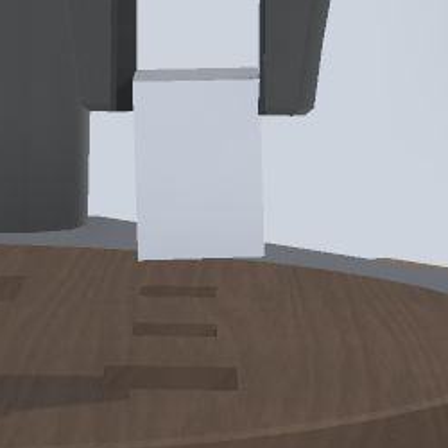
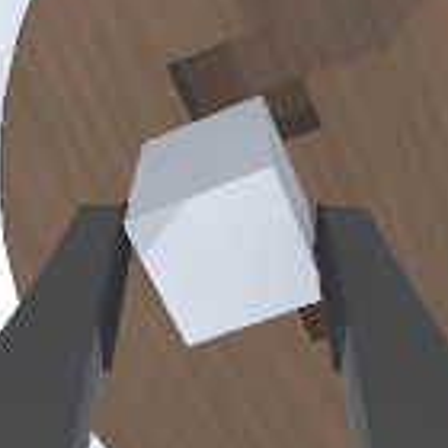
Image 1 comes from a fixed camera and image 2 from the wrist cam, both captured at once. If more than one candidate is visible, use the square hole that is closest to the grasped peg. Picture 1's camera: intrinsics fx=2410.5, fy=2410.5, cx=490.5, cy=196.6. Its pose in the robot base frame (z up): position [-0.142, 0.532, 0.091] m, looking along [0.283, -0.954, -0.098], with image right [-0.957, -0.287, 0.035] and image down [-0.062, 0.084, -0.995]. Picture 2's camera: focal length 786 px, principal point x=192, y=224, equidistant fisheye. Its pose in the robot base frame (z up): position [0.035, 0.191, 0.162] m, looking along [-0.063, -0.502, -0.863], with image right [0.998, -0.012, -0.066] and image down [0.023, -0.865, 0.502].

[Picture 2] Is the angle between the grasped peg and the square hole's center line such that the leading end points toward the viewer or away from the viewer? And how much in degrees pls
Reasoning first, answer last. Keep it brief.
Leading end at x=227, y=173
30 mm back along its center line: x=227, y=255
If it were straight, that would be at x=221, y=266
The difference has a component of 11.1 px toward the viewer
At about 5.86 px/mm, that's 11.1 / 5.86 = 1.9 mm
Its tail end leans asin(1.9 / 30) = 4° that way, so its leading end points away from the viewer
Answer: away, 4 deg

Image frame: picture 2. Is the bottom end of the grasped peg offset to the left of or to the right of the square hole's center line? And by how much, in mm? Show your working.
Leading end at x=227, y=173, square hole at x=245, y=96
Gap along the axis ≈ 23.3 mm
Pushed straight in, it lands at x=230, y=123
Its miss has a component of 14.4 px to the left
Scale that way ≈ 4.95 px/mm
Offset = 14.4 / 4.95 = 2.9 mm
Answer: left, 2.9 mm

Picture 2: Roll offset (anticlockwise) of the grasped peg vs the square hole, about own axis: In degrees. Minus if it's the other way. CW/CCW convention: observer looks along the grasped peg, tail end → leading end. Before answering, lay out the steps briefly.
Across its leading end, its midline runs from x=169, y=196 to x=285, y=151
Matched to the square hole, that would run from x=169, y=196 to x=285, y=151
So it's rolled about 0°
Answer: 0

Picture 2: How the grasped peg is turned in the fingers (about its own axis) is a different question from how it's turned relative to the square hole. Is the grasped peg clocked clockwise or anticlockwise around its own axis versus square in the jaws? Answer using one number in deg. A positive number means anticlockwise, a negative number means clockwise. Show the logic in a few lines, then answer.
Across its leading end, its midline runs from x=169, y=196 to x=285, y=151
Square in the fingers, that would run from x=164, y=173 to x=289, y=174
So it's rolled about 23° anticlockwise
Answer: 23

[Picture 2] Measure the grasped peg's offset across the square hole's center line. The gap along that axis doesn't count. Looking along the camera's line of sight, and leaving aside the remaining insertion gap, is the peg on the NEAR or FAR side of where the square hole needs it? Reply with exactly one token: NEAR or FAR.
FAR

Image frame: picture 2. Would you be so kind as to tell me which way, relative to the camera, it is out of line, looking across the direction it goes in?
Away from the camera

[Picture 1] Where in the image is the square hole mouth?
x=170, y=377

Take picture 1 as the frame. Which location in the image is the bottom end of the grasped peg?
x=201, y=248

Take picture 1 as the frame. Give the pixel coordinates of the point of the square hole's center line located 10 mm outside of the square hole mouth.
x=171, y=323

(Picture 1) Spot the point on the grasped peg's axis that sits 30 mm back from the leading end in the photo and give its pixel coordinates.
x=196, y=84

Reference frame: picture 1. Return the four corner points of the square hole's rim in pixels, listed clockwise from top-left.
x=105, y=365, x=236, y=367, x=237, y=390, x=99, y=388

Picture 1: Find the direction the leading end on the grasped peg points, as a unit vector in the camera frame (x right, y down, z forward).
[0.01, 0.99, 0.15]

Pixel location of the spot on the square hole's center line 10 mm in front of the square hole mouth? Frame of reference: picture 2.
x=245, y=115

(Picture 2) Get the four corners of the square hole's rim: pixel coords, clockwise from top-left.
x=165, y=65, x=279, y=20, x=322, y=127, x=213, y=166

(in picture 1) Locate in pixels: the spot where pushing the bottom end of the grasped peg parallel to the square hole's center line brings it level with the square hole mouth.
x=198, y=374

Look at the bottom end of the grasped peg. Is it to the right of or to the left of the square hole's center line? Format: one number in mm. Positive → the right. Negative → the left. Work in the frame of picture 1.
5.1

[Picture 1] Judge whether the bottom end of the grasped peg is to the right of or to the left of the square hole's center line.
right
